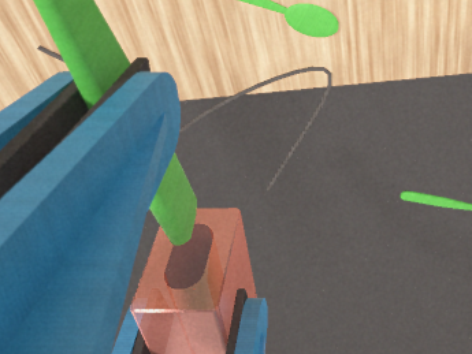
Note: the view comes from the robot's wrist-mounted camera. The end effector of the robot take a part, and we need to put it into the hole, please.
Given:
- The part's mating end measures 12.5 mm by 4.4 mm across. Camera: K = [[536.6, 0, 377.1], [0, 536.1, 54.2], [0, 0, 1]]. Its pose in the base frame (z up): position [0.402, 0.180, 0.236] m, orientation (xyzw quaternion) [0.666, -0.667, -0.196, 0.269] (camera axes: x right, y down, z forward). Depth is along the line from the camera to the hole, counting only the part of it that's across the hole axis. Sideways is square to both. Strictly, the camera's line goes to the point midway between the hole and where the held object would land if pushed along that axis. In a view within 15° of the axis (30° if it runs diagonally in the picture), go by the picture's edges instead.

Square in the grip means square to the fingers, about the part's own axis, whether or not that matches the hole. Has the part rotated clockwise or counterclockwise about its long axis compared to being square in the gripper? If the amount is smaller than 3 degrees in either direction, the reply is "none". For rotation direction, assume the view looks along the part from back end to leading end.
none

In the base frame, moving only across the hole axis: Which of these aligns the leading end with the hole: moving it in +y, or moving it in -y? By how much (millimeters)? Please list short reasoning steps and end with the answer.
Move right ≈ -1.4 mm, along [-0.02, -0.92, -0.39]
Move away from the camera ≈ -7.1 mm, along [-0.04, 0.39, -0.92]
y: -1.4 × -0.92 + -7.1 × 0.39 = -1.5 mm
Answer: -y, 1.5 mm

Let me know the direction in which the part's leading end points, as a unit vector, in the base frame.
[-0.99, -0.02, -0.16]

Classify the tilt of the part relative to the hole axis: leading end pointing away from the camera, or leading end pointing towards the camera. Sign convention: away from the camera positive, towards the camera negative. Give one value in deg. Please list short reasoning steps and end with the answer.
Leading end at [187, 226]
50 mm back along its center line: [117, 98]
If it were straight, that would be at [139, 58]
The difference has a component of 28.9 px towards the camera
At about 3.26 px/mm, that's 28.9 / 3.26 = 8.9 mm
Its back end leans asin(8.9 / 50) = 10° that way, so its leading end points away from the camera
Answer: 10

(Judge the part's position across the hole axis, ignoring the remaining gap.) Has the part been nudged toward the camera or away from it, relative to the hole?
Away from it

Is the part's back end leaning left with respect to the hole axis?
yes

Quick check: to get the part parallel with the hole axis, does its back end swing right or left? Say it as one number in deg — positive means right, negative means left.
6

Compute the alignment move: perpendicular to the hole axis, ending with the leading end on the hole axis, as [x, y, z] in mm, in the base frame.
[0.3, -1.5, 7.0]
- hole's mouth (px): [189, 254]
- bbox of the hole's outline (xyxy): [164, 224, 213, 289]
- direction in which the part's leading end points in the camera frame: [-0.02, 0.67, 0.74]

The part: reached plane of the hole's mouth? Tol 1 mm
yes
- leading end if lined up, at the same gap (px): [188, 252]
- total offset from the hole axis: 7.2 mm
